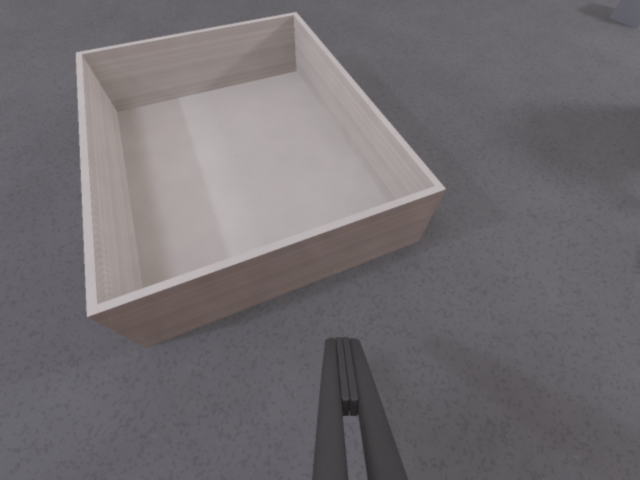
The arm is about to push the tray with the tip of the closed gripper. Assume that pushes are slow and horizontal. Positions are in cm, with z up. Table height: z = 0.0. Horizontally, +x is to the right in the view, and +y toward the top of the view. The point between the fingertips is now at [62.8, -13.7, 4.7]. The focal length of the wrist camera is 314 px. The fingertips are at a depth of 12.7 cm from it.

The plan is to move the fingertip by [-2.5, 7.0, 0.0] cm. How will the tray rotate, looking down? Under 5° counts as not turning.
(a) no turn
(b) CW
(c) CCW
a
